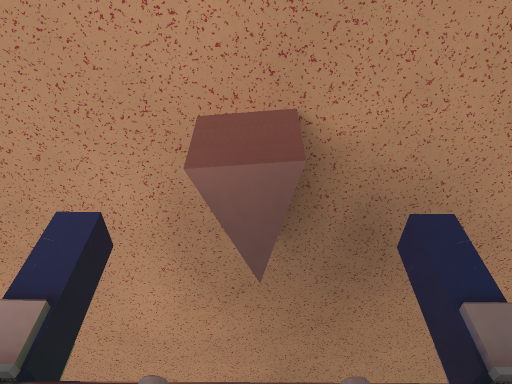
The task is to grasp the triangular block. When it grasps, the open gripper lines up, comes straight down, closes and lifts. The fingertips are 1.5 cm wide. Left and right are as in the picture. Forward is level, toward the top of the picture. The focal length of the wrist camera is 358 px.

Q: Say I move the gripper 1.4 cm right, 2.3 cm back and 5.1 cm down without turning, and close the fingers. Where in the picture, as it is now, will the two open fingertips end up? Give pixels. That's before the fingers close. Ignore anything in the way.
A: (188, 180) and (385, 181)

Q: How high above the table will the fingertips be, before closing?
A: 1.8 cm

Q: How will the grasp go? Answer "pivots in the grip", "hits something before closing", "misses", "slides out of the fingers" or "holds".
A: holds
